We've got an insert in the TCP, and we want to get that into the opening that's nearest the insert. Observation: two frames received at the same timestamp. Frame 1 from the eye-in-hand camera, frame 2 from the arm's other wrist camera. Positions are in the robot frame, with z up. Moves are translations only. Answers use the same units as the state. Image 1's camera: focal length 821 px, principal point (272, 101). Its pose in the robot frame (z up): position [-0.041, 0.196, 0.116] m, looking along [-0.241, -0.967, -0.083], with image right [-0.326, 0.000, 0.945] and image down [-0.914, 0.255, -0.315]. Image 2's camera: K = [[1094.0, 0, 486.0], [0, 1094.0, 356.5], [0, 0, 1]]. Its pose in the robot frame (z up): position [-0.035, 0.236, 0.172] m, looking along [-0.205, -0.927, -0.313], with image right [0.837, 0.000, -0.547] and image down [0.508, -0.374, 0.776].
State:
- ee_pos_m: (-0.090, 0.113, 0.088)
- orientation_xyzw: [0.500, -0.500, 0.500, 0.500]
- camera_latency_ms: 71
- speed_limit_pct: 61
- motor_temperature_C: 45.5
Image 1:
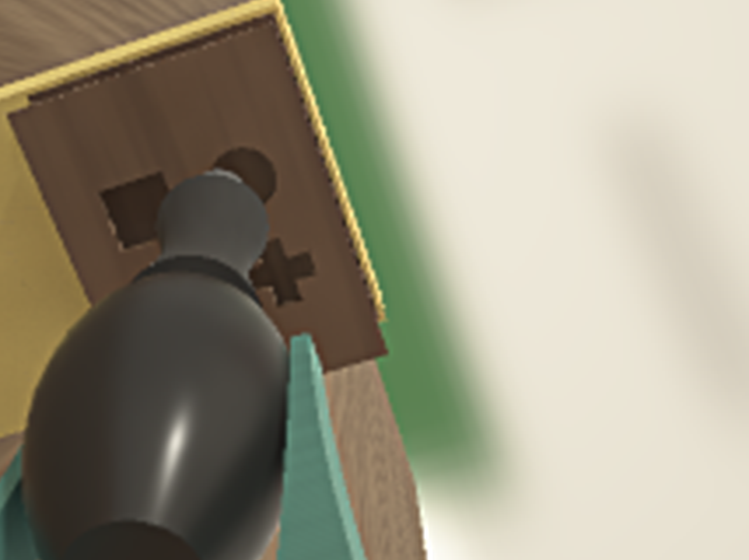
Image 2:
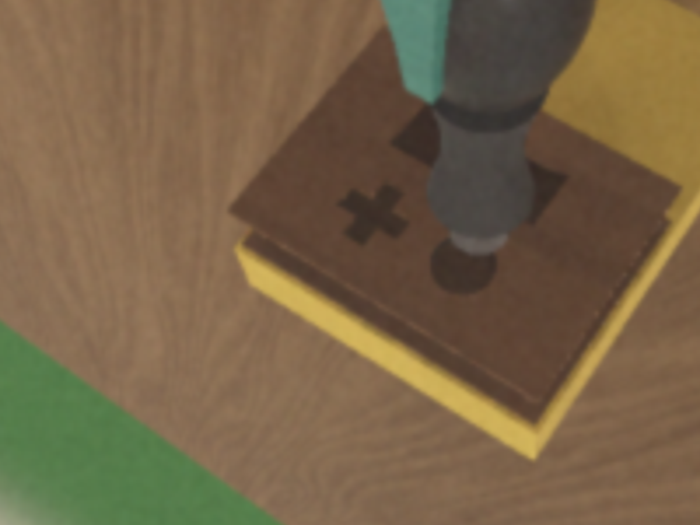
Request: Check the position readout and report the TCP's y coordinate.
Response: 0.113
